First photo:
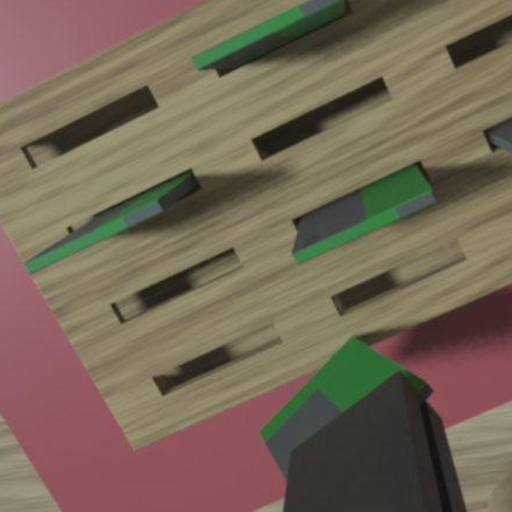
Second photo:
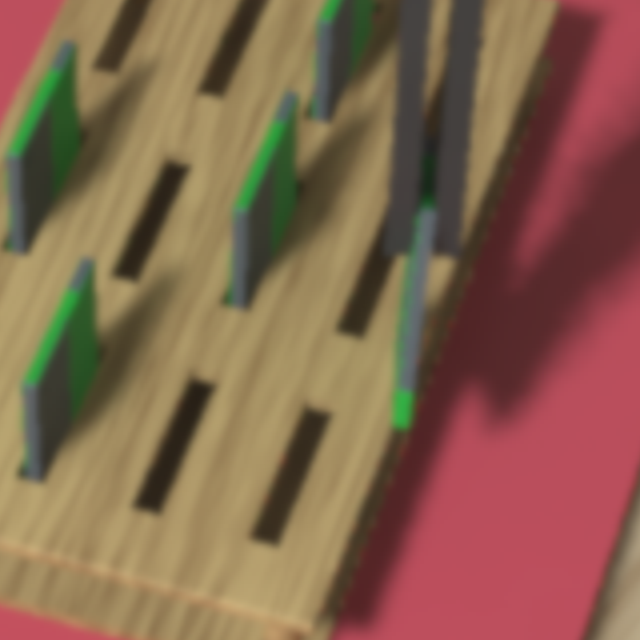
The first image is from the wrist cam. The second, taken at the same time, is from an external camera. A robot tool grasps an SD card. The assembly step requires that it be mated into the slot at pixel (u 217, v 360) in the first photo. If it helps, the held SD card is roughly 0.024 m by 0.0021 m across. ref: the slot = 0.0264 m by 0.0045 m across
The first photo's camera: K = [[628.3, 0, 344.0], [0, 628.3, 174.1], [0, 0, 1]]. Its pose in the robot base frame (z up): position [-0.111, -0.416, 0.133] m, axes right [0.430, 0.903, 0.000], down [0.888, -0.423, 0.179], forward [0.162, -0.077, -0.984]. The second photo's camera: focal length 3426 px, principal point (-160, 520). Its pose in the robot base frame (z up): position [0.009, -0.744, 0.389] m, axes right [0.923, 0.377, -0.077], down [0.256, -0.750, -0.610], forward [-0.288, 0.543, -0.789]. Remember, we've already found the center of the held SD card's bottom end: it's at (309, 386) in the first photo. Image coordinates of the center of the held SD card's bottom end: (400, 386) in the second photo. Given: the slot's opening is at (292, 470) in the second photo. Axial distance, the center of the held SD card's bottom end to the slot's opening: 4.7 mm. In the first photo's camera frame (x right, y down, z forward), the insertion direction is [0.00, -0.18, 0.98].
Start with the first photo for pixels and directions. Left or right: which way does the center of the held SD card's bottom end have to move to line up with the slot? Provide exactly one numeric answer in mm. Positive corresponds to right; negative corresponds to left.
-18
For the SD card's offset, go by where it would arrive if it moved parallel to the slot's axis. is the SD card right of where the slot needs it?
yes
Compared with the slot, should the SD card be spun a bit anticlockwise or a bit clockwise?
clockwise
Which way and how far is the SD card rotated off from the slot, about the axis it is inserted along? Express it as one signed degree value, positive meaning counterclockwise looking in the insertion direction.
+14°
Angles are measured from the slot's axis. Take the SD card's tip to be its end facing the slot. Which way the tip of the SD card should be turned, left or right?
It should be turned to the right.
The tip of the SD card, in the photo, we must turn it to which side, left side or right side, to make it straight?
right
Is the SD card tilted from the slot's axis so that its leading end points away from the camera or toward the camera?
Away
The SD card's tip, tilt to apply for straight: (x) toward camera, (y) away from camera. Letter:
x
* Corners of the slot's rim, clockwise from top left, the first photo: (151, 377), (272, 322), (283, 342), (162, 396)
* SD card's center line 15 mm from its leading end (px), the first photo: (334, 411)
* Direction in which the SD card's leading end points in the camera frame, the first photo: [-0.33, 0.04, 0.94]
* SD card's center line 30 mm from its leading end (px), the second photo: (426, 186)
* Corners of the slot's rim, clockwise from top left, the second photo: (306, 396), (337, 404), (278, 548), (246, 539)
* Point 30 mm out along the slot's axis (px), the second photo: (299, 326)
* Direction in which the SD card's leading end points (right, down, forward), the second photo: [-0.03, 0.86, 0.51]
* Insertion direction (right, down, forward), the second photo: [0.08, 0.61, 0.79]
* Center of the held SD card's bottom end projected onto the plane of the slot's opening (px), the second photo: (398, 408)
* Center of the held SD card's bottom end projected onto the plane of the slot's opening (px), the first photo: (310, 373)
